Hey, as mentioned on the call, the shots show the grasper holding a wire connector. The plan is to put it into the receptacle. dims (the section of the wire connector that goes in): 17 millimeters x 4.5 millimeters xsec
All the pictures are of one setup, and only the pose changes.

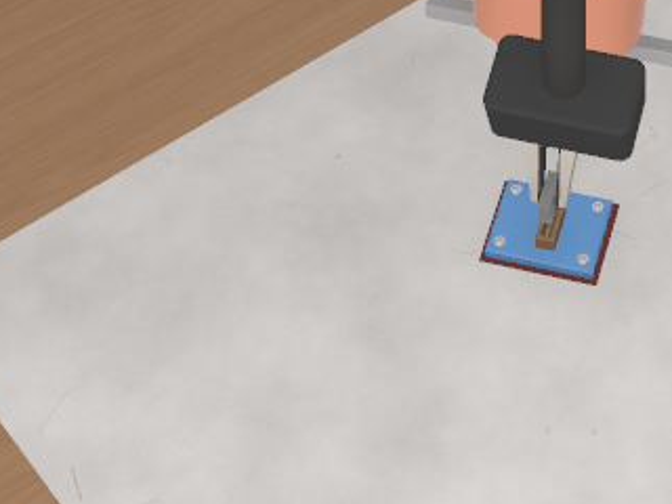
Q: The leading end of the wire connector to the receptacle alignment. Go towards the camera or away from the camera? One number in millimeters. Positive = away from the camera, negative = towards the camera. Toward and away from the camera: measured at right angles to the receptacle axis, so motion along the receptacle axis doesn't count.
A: 0
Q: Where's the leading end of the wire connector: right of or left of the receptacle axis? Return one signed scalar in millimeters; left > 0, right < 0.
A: 0
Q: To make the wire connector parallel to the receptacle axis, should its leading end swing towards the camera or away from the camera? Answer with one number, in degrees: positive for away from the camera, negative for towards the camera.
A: 0
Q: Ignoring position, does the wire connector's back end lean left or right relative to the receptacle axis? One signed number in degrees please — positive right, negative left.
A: 0
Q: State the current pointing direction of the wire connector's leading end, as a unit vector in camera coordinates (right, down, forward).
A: [-0.03, 0.48, 0.88]

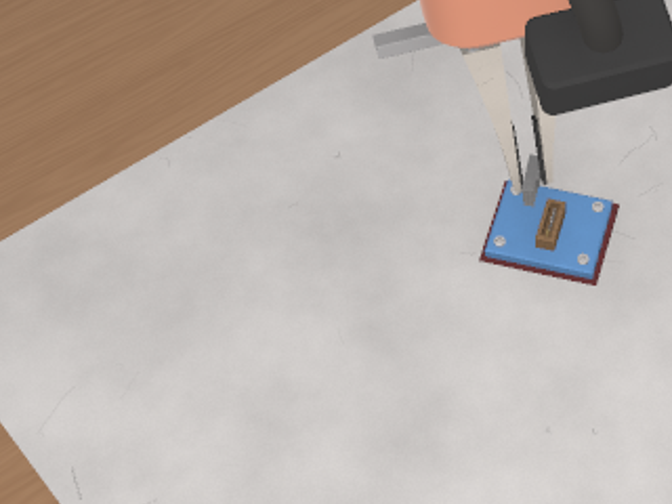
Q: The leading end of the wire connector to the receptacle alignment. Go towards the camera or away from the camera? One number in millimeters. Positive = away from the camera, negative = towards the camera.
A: -14
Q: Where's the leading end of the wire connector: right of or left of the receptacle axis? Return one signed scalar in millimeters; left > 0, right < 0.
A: 7
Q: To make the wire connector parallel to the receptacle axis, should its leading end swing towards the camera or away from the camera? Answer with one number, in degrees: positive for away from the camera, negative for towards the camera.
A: 0
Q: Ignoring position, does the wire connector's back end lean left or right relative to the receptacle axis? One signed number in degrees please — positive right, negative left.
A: 0
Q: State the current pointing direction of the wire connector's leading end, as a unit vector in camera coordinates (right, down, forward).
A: [-0.03, 0.48, 0.88]

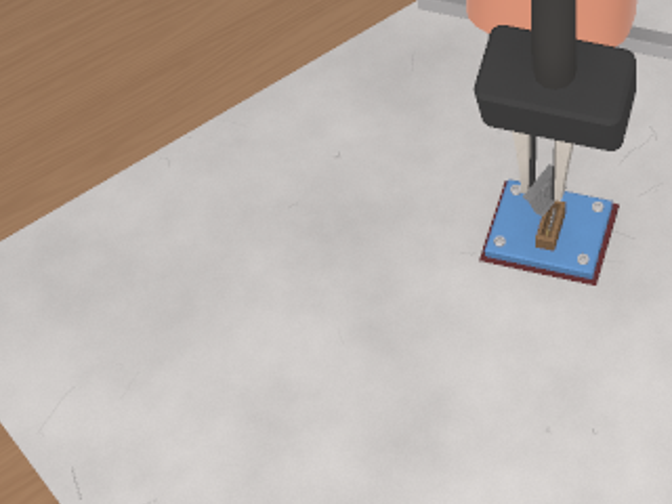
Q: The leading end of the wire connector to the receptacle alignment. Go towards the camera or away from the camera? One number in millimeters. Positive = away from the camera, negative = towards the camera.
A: -3
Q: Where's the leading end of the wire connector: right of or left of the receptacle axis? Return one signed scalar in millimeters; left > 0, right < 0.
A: -1
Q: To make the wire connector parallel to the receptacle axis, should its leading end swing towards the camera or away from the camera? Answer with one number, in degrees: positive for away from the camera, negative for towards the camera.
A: 5
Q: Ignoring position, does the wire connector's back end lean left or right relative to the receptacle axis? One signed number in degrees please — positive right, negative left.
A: -17
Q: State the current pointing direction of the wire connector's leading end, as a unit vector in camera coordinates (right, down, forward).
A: [0.26, 0.51, 0.82]

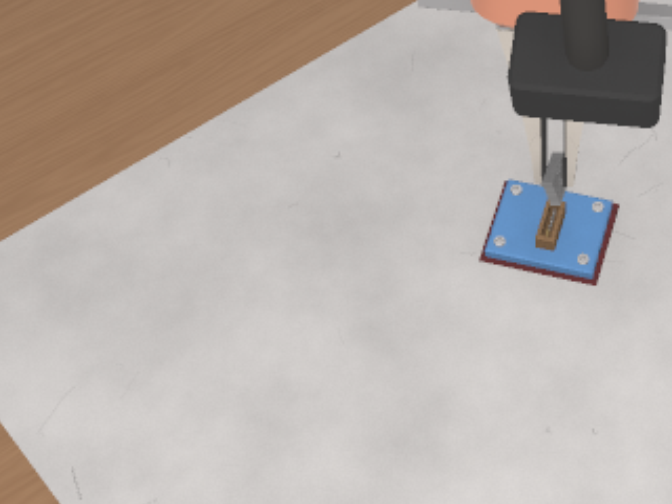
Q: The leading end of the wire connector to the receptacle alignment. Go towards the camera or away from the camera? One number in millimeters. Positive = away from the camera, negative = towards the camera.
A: -2
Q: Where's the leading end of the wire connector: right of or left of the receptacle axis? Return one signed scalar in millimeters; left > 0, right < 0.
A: -5
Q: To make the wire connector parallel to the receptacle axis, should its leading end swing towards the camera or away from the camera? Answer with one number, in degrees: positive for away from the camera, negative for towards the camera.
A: 14
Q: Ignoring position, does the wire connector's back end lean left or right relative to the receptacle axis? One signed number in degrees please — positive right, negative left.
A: -13
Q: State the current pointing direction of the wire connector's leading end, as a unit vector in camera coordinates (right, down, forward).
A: [0.21, 0.65, 0.73]
